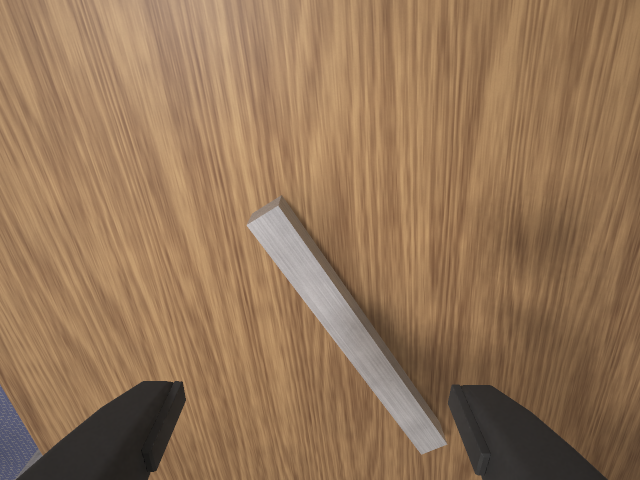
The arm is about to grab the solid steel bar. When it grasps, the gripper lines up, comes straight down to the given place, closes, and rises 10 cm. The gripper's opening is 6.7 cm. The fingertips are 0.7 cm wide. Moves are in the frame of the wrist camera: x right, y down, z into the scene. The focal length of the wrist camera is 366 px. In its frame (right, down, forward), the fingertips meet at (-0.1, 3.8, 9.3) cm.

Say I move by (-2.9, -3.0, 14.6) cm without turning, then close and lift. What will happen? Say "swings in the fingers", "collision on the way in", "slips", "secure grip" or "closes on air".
swings in the fingers
